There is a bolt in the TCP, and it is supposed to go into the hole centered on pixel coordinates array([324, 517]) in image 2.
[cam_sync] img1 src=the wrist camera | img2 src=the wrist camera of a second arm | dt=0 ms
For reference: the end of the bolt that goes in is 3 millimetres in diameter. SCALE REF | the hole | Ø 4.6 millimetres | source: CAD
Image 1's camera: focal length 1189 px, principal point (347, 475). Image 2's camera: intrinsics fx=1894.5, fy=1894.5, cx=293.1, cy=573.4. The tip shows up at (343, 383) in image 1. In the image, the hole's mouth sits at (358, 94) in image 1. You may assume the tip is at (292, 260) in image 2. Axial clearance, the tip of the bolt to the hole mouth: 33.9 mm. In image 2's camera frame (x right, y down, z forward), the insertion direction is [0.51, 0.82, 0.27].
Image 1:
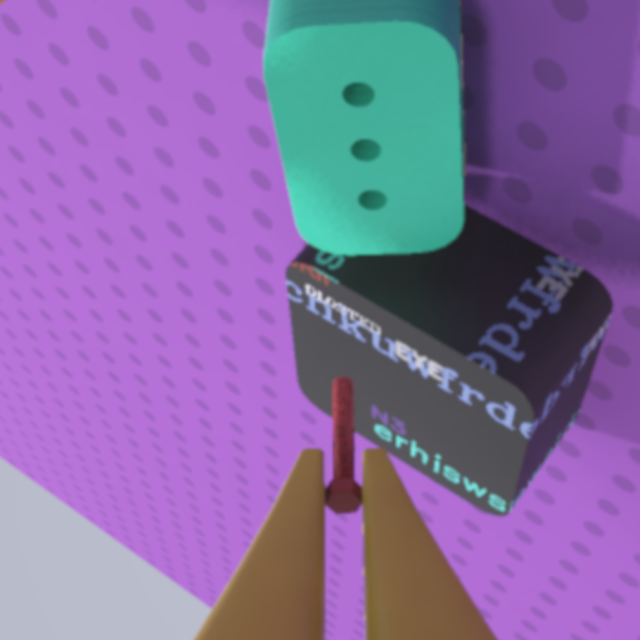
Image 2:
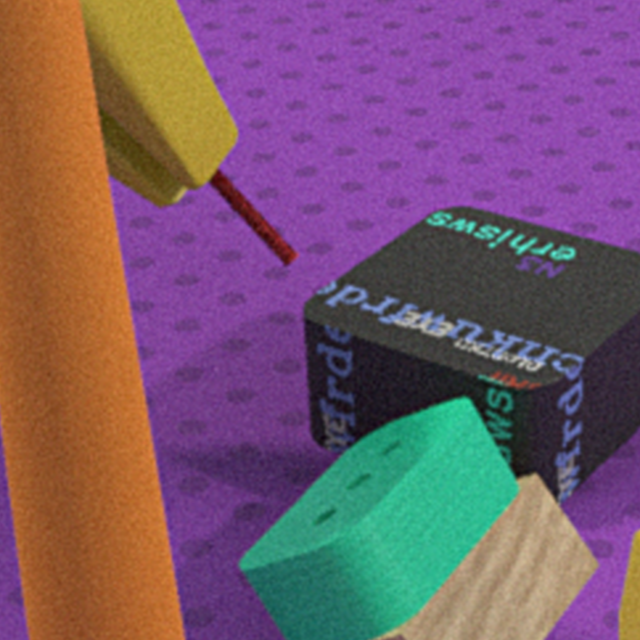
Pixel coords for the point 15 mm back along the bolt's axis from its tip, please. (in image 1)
(343, 462)
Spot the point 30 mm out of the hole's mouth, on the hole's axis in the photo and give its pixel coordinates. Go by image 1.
(347, 265)
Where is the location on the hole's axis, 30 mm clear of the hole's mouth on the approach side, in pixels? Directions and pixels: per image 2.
(221, 349)
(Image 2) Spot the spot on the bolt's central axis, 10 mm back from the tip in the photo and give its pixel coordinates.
(248, 213)
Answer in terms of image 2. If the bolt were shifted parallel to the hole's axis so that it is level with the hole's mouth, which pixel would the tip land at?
(401, 444)
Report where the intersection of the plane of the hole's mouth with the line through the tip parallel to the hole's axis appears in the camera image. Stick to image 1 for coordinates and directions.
(354, 199)
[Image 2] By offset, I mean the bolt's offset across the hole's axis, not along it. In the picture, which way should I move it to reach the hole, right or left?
left
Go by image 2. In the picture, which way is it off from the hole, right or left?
right
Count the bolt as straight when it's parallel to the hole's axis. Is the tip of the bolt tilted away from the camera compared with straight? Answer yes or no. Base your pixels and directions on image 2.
yes
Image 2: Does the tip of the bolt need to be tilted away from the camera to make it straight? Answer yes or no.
no
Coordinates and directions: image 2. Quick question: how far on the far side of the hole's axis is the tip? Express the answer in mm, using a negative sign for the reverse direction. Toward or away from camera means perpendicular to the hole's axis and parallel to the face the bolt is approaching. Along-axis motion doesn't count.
13.4
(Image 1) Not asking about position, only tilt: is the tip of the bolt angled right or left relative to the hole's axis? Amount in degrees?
3 degrees left
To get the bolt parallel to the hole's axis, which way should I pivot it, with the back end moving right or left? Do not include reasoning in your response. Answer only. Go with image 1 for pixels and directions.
Left
